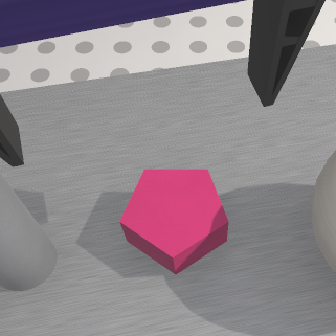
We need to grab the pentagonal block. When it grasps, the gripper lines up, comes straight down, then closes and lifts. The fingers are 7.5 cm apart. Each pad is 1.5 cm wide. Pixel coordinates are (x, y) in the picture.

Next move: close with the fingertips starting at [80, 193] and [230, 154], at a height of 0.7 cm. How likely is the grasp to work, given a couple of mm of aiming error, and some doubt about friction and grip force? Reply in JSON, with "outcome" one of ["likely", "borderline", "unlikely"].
{"outcome": "unlikely"}
